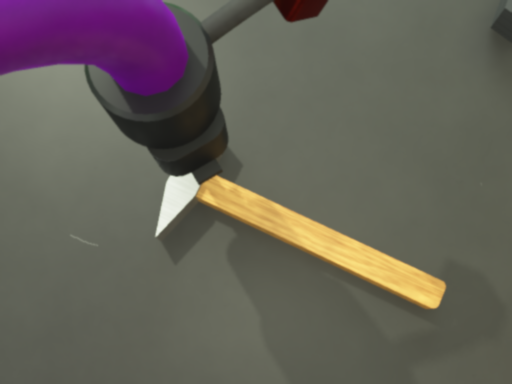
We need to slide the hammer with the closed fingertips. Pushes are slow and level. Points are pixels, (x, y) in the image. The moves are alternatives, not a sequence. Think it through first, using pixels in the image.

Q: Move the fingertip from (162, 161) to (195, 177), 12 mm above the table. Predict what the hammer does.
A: Center of mass: (206, 183)
Looking along the push, its line passes 1 mm left of the center of mass.
That leaves almost no lever to turn it.
Answer: It slides along with almost no turn.

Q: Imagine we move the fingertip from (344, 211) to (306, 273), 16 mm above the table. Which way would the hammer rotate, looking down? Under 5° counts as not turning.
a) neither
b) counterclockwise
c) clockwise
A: Center of mass: (206, 183)
Looking along the push, its line passes 118 mm left of the center of mass.
Pushing on the left turns it clockwise.
Answer: c

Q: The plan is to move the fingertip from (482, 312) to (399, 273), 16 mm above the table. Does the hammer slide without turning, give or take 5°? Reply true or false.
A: Center of mass: (206, 183)
The line of the push goes through the center of mass.
That leaves almost no lever to turn it.
Answer: true

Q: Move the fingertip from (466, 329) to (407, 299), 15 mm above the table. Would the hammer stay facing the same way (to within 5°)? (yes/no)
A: Center of mass: (206, 183)
Looking along the push, its line passes 10 mm left of the center of mass.
The fingertip meets that side 43° from head-on, so it slides along it, and the force ends up near the center of mass.
Answer: yes
